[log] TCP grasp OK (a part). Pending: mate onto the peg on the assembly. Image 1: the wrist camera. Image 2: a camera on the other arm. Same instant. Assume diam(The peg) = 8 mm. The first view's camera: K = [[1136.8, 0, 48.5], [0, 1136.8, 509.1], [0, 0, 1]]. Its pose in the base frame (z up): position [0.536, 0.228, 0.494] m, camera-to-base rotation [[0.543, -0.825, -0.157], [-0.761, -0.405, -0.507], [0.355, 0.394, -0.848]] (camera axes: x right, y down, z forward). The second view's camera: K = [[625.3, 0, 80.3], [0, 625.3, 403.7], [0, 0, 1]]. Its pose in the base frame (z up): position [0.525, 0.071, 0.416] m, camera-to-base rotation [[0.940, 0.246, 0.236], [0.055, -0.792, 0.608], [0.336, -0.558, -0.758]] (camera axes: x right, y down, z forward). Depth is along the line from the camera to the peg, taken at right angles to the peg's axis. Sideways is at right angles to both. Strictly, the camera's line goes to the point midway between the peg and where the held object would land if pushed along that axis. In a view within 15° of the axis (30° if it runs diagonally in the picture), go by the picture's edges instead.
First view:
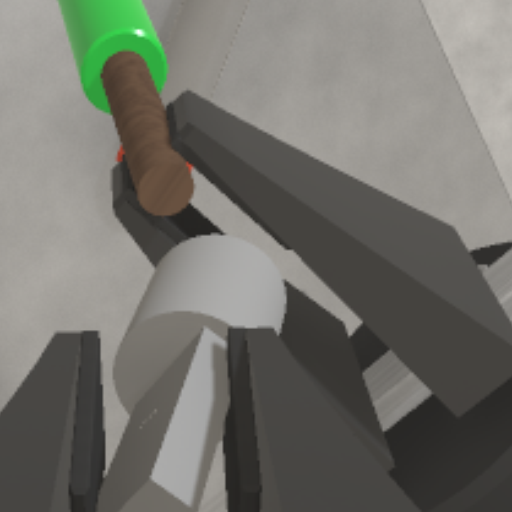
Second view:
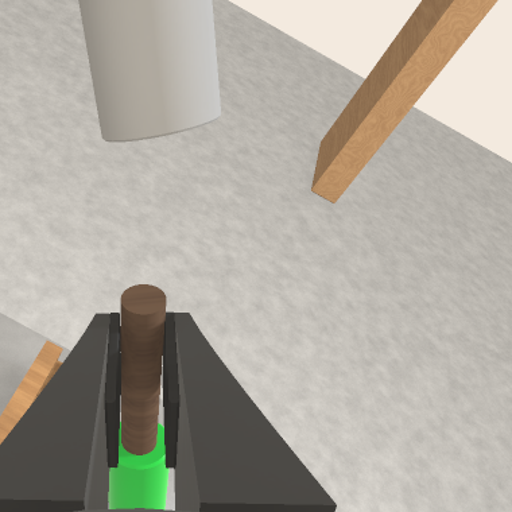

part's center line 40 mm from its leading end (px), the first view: (149, 488)
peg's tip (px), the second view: (143, 298)
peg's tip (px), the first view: (166, 190)
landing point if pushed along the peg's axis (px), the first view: (173, 181)

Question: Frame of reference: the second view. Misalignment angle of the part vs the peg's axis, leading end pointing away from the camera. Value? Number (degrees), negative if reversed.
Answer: -18.8
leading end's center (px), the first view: (217, 297)
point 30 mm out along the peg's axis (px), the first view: (207, 304)
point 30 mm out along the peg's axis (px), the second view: (148, 132)
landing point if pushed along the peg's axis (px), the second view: (152, 298)
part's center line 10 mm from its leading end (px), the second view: (150, 45)
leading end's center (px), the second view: (160, 127)
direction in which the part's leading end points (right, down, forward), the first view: [0.27, -0.59, 0.76]

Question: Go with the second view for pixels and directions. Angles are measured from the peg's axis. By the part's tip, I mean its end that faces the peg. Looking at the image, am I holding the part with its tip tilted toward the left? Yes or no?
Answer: No

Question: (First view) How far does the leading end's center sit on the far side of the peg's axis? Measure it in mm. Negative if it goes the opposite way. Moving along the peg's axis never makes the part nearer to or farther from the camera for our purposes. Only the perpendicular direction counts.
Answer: -0.8

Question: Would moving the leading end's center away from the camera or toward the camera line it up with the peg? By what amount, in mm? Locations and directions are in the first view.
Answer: away, 0.8 mm
